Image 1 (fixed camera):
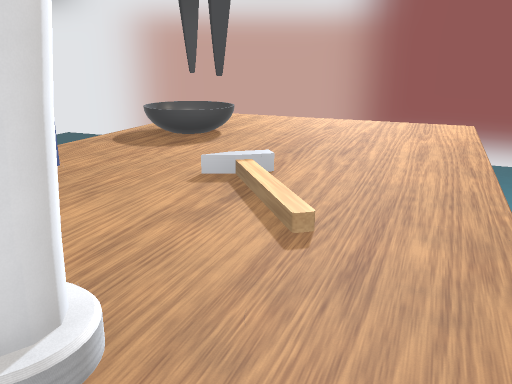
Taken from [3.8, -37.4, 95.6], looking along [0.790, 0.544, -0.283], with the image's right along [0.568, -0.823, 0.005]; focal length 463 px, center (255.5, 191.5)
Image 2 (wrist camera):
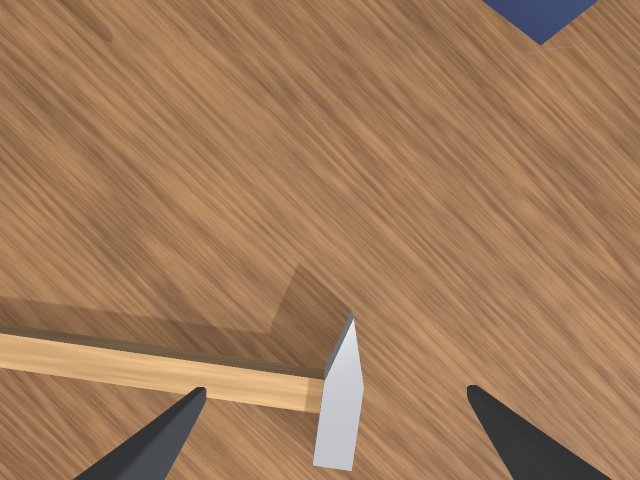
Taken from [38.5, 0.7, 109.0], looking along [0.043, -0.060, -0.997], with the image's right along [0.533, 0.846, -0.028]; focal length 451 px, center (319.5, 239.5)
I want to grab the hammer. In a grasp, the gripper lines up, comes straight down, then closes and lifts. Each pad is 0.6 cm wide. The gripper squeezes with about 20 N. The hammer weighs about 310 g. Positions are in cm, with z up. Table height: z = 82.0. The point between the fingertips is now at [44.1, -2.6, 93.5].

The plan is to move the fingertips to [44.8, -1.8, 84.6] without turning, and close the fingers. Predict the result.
The fingers miss it, and close on air.

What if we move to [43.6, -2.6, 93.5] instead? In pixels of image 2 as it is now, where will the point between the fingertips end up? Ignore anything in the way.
[328, 381]

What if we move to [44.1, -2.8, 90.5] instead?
[331, 365]

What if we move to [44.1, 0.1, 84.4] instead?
[375, 301]

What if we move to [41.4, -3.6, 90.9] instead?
[280, 324]

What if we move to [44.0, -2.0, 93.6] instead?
[350, 383]

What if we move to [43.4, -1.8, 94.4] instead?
[344, 375]

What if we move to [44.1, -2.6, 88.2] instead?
[334, 347]
